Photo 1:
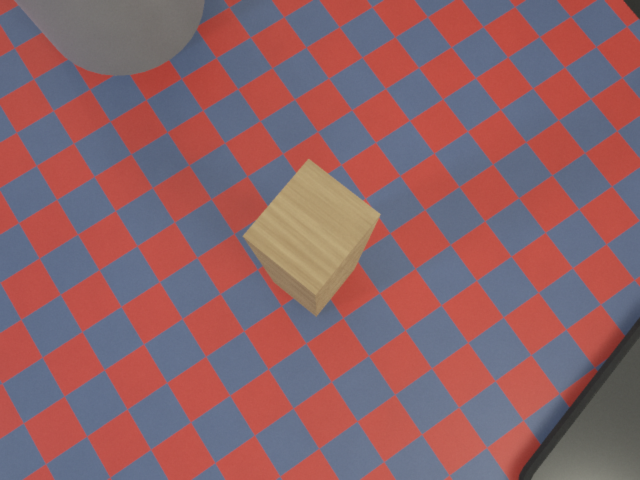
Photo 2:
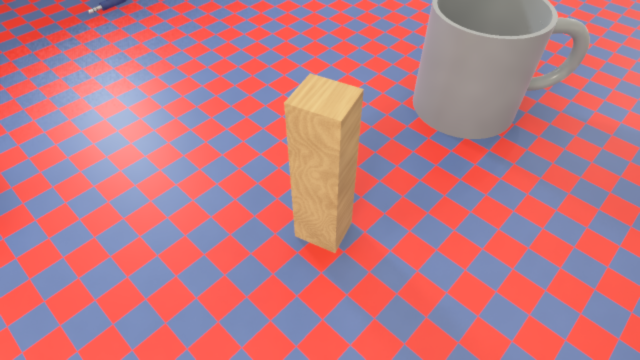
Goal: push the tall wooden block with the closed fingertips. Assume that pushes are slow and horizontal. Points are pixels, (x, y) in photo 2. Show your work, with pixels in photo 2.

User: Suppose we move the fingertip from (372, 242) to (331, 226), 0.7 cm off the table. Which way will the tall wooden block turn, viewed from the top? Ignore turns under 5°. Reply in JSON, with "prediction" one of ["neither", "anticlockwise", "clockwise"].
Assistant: Center of mass: (324, 174)
The line of the push goes through the center of mass.
That leaves almost no lever to turn it.
Answer: {"prediction": "neither"}
